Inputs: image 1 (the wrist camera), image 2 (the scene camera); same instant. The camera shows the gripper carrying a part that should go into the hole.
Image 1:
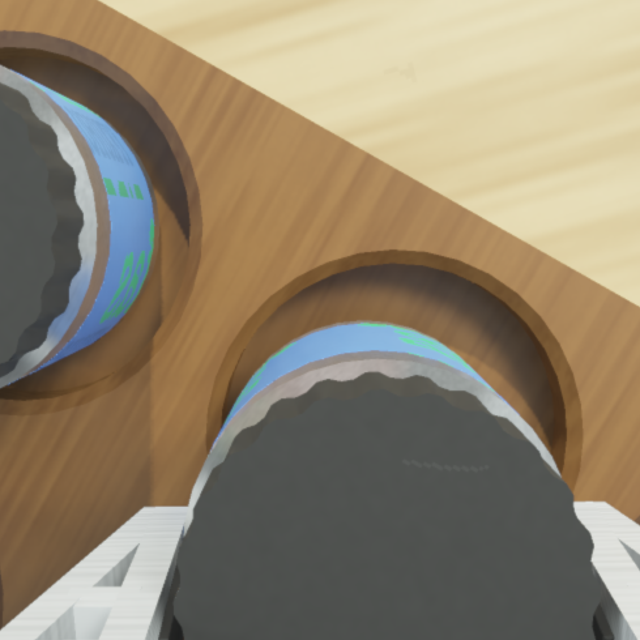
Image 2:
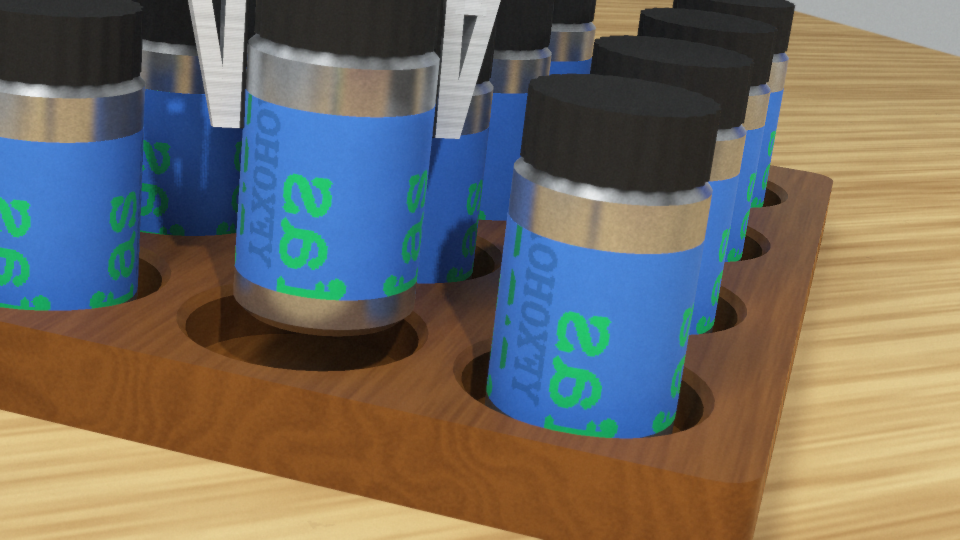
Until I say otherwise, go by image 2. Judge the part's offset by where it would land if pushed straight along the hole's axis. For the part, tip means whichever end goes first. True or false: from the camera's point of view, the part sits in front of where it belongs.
False
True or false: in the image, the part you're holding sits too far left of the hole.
False
